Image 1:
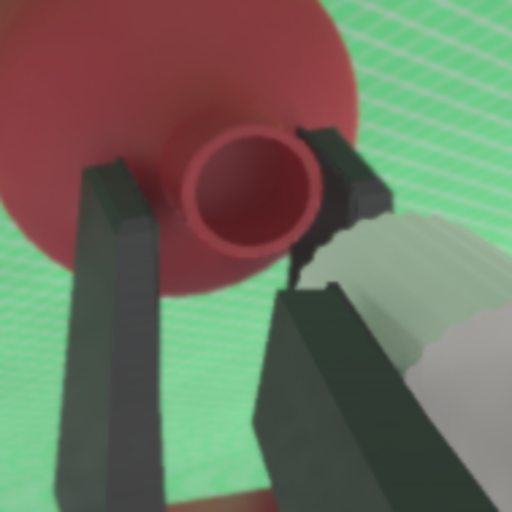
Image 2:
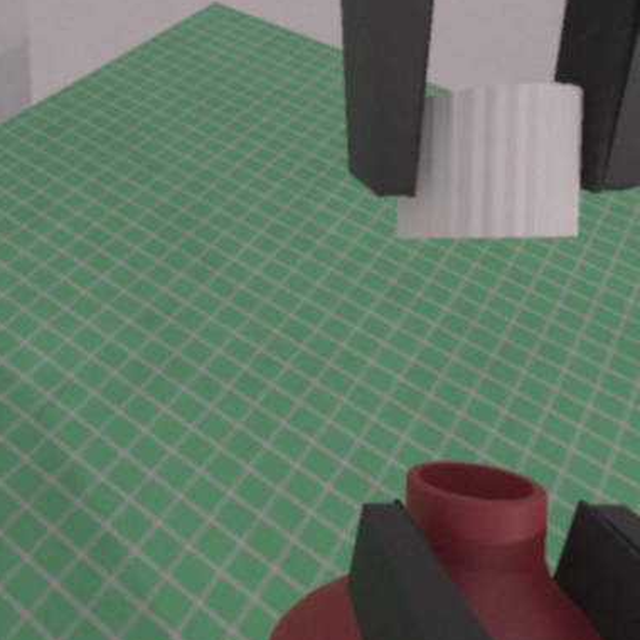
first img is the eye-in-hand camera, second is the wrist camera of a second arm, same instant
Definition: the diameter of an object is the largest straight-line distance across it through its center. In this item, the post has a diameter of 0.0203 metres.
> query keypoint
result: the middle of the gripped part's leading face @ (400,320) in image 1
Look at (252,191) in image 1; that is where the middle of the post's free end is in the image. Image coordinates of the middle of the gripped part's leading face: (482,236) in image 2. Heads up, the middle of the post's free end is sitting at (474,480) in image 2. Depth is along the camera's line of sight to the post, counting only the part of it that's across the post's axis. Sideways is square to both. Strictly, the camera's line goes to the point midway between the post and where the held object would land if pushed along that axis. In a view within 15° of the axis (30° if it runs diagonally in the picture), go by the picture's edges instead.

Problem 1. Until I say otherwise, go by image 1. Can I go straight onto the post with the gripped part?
Yes. It's lined up and straight, so slide it straight on.
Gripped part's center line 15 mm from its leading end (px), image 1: (484,394)
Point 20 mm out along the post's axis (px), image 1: (316,247)
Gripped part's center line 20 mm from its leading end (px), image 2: (485,108)
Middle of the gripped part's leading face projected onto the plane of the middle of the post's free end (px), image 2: (474,480)
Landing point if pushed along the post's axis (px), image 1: (253,191)
